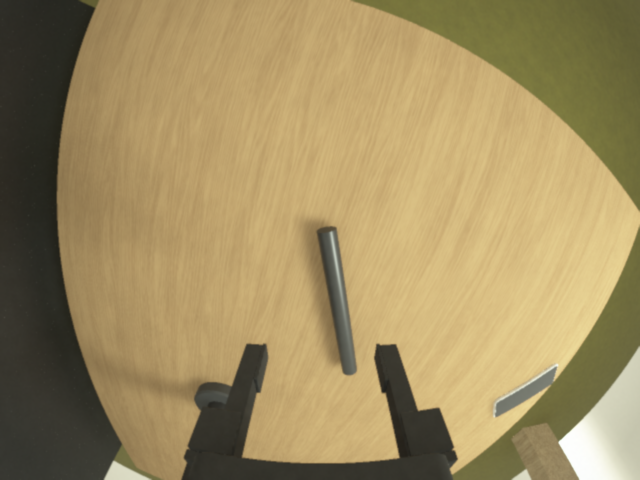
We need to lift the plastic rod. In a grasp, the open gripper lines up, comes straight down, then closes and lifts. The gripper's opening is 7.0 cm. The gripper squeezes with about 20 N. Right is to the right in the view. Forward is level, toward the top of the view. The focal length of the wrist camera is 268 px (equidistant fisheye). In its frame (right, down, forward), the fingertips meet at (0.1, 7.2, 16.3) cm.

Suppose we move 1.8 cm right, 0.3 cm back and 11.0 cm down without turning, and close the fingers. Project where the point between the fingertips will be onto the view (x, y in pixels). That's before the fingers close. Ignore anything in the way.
(339, 278)

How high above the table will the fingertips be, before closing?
0.6 cm

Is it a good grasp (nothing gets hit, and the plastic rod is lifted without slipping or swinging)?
Yes.
